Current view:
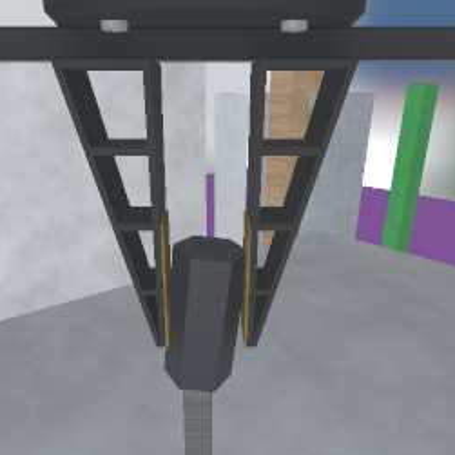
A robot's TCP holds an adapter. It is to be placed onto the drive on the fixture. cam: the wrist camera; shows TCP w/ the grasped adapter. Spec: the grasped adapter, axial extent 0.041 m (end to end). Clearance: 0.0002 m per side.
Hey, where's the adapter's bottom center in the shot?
(197, 373)
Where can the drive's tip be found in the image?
(197, 384)
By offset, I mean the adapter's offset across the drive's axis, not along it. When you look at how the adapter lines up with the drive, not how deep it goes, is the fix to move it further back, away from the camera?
Yes
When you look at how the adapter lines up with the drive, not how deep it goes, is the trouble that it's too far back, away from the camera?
No
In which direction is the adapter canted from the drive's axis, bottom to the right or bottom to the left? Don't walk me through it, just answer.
Left
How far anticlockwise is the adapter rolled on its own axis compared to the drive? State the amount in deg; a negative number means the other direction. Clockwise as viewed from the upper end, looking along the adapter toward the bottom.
0
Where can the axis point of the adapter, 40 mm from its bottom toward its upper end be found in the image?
(211, 250)
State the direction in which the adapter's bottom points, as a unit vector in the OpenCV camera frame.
[-0.11, 0.88, 0.47]
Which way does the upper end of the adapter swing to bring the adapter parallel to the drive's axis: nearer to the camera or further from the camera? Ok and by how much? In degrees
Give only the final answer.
Further, 3 degrees
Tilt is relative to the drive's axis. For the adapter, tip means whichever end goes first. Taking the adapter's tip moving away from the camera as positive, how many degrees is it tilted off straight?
3°
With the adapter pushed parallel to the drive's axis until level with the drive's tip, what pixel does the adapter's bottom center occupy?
(197, 401)
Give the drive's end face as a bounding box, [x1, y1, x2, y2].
[185, 377, 209, 391]
